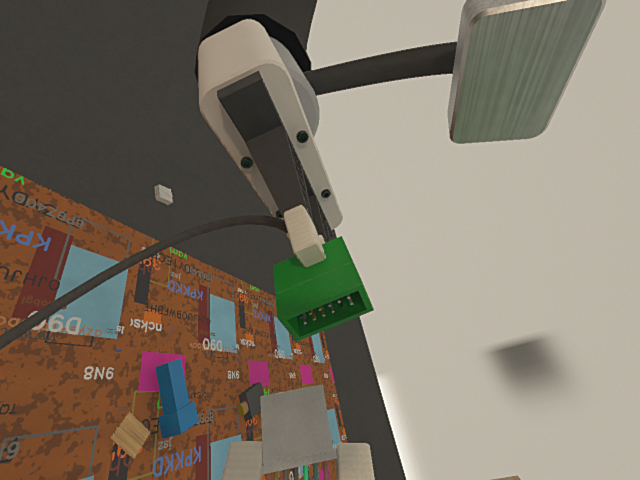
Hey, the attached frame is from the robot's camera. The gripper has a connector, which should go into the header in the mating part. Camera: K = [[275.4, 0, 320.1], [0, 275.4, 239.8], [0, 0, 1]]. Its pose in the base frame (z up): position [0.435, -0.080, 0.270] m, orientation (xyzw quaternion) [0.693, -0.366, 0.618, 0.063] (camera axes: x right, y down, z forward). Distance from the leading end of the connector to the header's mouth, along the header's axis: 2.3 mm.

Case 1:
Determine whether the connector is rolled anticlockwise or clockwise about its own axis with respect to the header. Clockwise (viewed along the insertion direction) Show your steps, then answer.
Across its leading end, its midline runs from [262, 396] to [323, 385]
Matched to the header, that would run from [265, 397] to [321, 384]
So it's rolled about 16° clockwise
Final answer: clockwise
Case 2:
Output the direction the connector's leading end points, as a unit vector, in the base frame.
[0.93, 0.38, 0.03]
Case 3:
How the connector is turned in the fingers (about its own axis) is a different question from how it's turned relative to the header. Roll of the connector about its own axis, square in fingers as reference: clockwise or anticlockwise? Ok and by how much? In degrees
4° anticlockwise
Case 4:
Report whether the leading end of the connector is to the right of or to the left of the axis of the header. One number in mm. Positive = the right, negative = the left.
-14.6
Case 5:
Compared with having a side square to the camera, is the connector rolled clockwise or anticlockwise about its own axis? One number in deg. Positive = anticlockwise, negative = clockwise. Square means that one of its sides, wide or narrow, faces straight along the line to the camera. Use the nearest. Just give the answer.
5
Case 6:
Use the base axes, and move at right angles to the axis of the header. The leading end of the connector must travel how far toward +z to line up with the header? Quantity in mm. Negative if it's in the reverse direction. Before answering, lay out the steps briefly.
Move to the right ≈ 14.6 mm, along [0.15, -0.36, 0.92]
Move away from the viewer ≈ -33.5 mm, along [0.00, -0.93, -0.37]
z: 14.6 × 0.92 + -33.5 × -0.37 = 25.8 mm
Final answer: 25.8
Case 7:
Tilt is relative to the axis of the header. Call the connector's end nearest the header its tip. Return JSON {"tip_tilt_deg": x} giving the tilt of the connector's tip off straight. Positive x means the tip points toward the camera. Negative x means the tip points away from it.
{"tip_tilt_deg": 21}
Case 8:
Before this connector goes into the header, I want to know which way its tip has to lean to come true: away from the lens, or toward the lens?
Away from the lens
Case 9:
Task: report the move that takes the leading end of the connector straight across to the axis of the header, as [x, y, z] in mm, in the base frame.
[2.3, 25.9, 25.7]
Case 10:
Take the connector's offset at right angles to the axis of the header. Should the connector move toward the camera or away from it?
toward
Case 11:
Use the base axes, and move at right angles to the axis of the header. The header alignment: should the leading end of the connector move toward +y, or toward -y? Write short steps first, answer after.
Move to the right ≈ 14.6 mm, along [0.15, -0.36, 0.92]
Move away from the viewer ≈ -33.5 mm, along [0.00, -0.93, -0.37]
y: 14.6 × -0.36 + -33.5 × -0.93 = 25.9 mm
Final answer: +y
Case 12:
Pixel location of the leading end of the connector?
[293, 391]
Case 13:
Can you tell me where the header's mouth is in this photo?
[327, 314]
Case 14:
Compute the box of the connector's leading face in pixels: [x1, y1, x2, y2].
[260, 383, 323, 397]
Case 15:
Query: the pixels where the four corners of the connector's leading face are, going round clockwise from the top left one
[260, 396], [322, 383], [323, 386], [265, 397]
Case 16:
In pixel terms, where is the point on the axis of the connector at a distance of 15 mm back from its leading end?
[298, 444]
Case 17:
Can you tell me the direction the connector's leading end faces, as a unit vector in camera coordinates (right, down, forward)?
[-0.17, -0.83, 0.54]
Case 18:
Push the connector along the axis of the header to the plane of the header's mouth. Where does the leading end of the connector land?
[292, 384]
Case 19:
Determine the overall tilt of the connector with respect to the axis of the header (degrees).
21
